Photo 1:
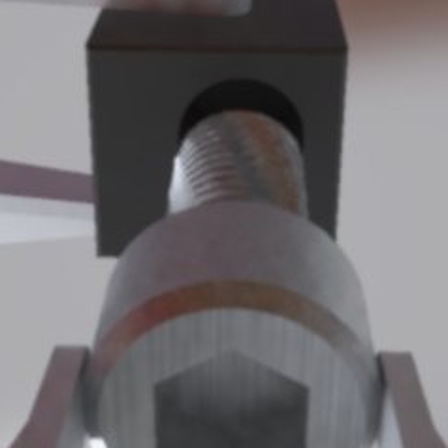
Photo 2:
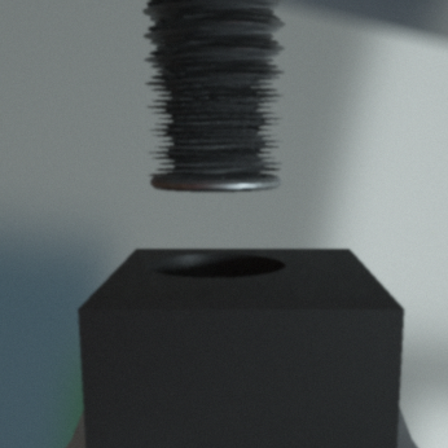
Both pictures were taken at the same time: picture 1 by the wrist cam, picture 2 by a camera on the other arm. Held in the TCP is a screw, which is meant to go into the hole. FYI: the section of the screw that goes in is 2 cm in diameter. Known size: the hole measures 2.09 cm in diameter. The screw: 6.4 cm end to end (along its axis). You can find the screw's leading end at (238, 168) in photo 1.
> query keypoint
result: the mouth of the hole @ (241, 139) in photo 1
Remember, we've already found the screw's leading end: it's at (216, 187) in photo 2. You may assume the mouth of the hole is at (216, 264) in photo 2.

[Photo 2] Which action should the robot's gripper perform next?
It's lined up and straight, so slide it straight in.
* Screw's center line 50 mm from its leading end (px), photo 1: (233, 348)
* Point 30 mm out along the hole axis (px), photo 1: (239, 221)
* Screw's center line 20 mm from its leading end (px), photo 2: (214, 42)
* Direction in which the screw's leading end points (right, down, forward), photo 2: [0.00, 0.97, 0.24]
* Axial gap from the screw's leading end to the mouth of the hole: 11.6 mm
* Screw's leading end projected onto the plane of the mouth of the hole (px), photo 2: (216, 265)
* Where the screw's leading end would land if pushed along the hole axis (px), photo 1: (239, 139)
